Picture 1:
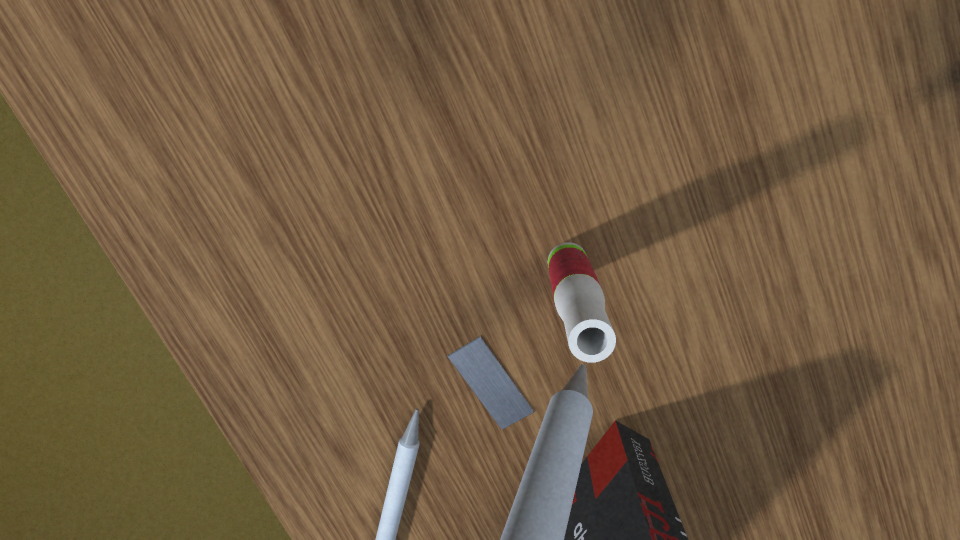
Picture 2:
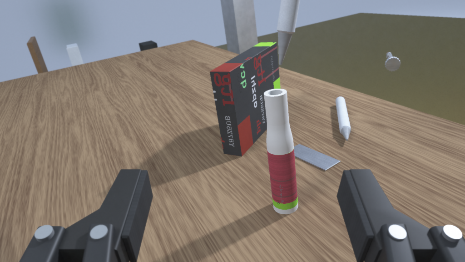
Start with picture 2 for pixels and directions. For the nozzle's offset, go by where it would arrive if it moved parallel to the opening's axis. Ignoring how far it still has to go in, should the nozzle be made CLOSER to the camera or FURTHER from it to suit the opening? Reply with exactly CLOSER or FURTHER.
CLOSER
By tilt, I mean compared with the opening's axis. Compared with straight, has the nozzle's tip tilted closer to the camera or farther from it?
Closer to the camera.
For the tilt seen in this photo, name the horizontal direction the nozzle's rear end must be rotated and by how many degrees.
Left, 13.7°
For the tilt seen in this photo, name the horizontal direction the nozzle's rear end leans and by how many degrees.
Right, 13.7°
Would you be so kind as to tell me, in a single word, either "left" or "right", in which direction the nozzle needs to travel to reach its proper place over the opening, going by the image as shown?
left
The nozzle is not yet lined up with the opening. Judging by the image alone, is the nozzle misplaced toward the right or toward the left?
Toward the right
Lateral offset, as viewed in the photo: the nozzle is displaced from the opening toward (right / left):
Right
